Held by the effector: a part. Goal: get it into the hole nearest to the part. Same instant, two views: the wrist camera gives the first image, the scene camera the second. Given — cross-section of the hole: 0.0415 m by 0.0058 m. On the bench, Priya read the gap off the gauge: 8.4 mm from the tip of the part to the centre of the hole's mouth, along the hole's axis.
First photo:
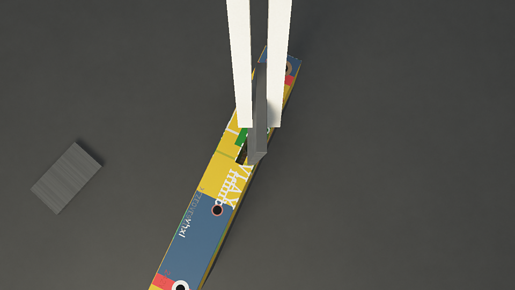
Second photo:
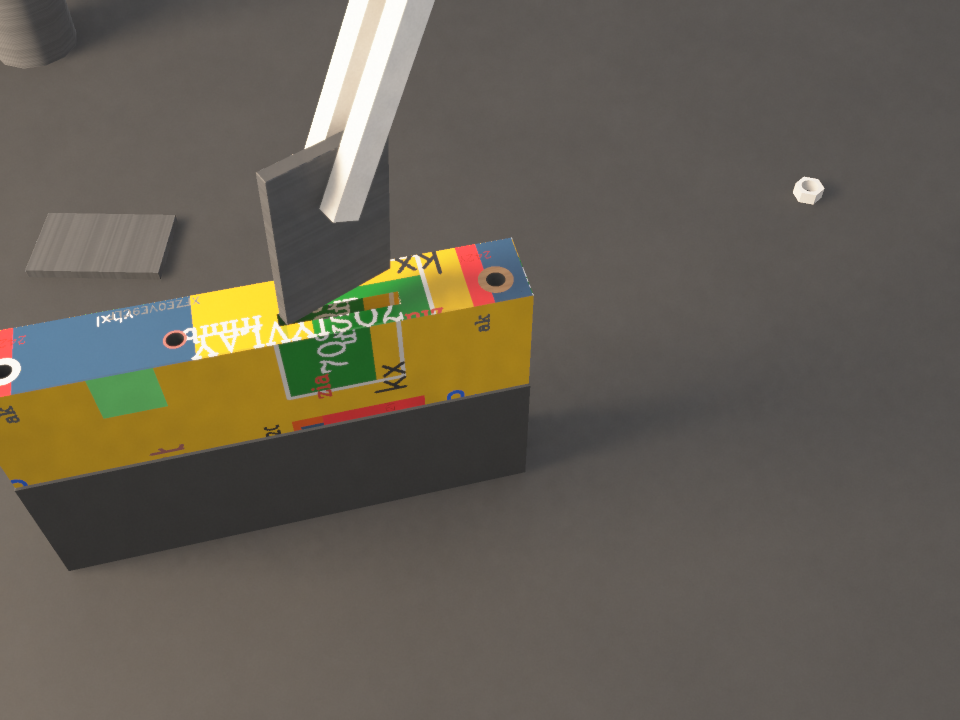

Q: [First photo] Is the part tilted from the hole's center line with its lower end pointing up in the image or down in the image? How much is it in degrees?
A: 0.1° down
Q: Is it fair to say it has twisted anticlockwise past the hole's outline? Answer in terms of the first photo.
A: Yes
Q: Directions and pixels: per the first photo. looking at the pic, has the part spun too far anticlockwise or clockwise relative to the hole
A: anticlockwise
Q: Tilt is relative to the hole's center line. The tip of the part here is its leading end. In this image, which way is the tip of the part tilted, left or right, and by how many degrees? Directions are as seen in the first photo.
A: Left, 5.6 degrees
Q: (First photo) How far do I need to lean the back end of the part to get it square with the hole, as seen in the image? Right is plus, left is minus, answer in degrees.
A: -5.6°
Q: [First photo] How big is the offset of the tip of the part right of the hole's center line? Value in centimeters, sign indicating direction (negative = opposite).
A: -0.01
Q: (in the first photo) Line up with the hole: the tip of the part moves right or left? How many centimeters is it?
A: 0.01 cm right
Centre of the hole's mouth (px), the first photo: [251, 136]
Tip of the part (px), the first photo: [251, 134]
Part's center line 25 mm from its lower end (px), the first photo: [254, 126]
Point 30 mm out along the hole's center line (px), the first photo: [250, 127]
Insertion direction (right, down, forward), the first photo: [0.01, 0.15, 0.99]
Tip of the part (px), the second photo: [336, 292]
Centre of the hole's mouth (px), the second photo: [339, 308]
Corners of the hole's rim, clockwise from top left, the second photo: [276, 314], [397, 291], [401, 303], [278, 326]
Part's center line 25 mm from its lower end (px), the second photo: [331, 242]
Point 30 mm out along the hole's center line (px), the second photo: [328, 245]
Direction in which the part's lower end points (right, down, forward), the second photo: [-0.06, 0.56, 0.83]
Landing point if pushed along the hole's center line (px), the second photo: [338, 308]
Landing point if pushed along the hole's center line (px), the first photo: [251, 136]
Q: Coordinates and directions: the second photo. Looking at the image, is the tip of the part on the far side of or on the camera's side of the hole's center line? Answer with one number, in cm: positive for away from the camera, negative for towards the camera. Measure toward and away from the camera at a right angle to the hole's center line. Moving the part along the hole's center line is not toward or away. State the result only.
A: 0.00
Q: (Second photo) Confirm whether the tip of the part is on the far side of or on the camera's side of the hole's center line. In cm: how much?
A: 0.00 cm
